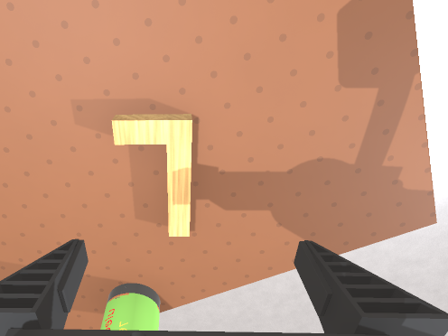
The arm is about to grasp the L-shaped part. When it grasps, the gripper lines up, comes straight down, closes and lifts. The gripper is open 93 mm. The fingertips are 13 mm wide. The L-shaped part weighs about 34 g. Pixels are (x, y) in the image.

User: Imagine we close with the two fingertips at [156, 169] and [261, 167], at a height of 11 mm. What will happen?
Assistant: It's held firmly, and lifts cleanly.
